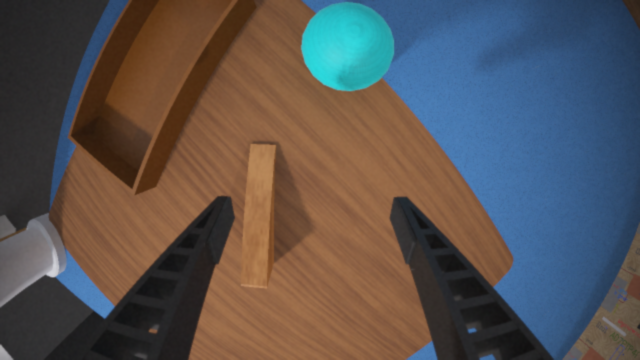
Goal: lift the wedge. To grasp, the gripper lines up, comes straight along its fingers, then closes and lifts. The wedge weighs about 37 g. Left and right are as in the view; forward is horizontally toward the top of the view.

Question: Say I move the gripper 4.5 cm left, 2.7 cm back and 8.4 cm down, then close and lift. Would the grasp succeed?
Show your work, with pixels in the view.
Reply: Open fingertips: (213, 209) and (304, 211)
Their height above the table: 2.6 cm
Way in: clear.
The fingers overlap it by 0.2 cm from their tips.
Width at the pads: 2.1 cm
Once gripped, the pads press on it about 5° from head-on.
Weight: about 37 g
Center of mass: (259, 230)
The pads can hold that.
Answer: Yes
